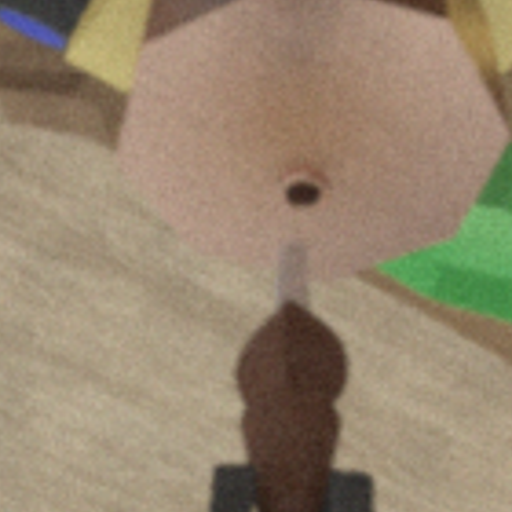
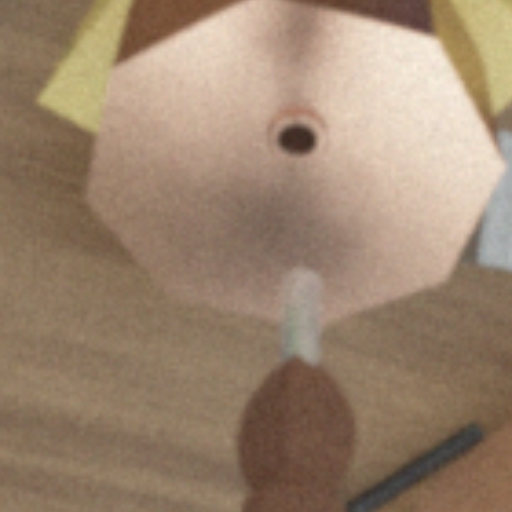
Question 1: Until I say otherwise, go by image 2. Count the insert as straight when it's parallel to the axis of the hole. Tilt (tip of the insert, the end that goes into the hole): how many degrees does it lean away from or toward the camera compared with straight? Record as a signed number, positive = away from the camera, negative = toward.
-9.1°
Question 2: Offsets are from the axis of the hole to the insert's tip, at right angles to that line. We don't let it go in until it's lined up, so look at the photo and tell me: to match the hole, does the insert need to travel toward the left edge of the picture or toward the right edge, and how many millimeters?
Toward the left edge, 1.4 mm
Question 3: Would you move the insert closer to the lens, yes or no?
Yes
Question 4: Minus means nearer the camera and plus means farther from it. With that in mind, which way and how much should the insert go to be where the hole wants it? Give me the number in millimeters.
-9.0 mm
